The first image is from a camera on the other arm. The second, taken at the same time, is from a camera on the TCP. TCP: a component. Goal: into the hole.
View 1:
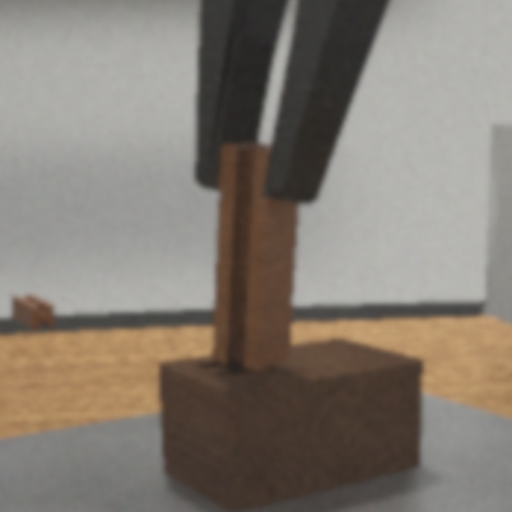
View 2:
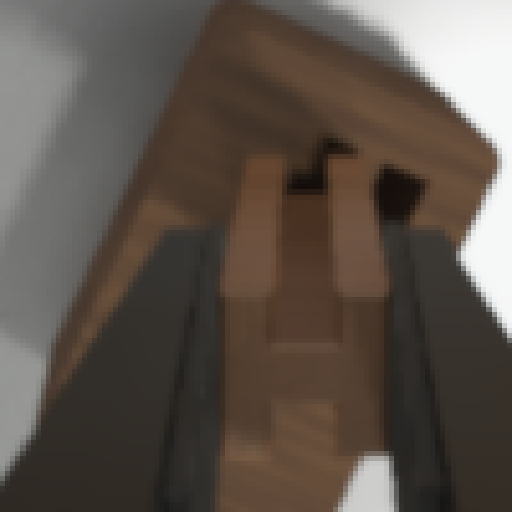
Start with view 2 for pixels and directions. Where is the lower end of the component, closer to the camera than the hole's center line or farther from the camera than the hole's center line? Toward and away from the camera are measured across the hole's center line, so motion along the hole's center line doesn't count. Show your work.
View 2: tip at (305, 213), hole at (344, 214)
View 1: tip at (251, 360), hole at (237, 366)
Let g be the gap along the axis, d the offset away from view 2's camera, and s the offset to the right in view 2
s ≈ -4.6 mm
In view 2 it looks -2.0 mm out along the axis: 0.32 g + 0.95 d + 0.04 s = -2.0
In view 1 it looks 1.3 mm out along the axis: 0.98 g + 0.21 d + 0.06 s = 1.3
Solving: g = 2.2 mm, d = -2.6 mm
Answer: Closer
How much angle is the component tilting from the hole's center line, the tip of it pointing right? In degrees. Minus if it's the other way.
4
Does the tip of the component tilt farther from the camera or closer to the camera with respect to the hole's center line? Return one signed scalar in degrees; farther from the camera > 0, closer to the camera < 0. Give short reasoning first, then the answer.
If it were straight, the component would be seen about 18° from end-on
It's seen about 14° from end-on
Its tail end leans 18 - 14 = 4° closer to the camera, so its tip points farther from the camera
Answer: 4
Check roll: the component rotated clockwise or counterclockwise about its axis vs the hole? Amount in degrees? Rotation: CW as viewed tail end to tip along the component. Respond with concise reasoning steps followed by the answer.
Across its tip, its midline runs from (252, 213) to (358, 213)
Matched to the hole, that would run from (257, 191) to (353, 236)
So it's rolled about 25° counterclockwise
Answer: Counterclockwise, 25°
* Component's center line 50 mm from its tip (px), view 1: (261, 168)
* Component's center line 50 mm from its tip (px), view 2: (305, 352)
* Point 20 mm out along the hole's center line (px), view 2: (366, 268)
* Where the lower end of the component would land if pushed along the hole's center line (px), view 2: (304, 208)
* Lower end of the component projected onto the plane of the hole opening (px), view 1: (251, 368)
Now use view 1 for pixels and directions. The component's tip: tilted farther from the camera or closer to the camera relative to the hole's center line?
Farther
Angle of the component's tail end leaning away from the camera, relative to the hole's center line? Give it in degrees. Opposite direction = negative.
-6
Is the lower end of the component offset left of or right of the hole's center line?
Right
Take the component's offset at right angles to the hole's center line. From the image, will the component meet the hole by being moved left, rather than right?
Yes
